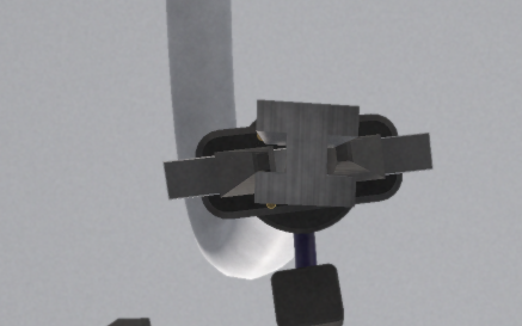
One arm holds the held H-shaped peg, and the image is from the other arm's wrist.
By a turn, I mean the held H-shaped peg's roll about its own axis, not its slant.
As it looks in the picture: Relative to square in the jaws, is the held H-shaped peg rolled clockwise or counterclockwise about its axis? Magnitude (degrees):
9° clockwise
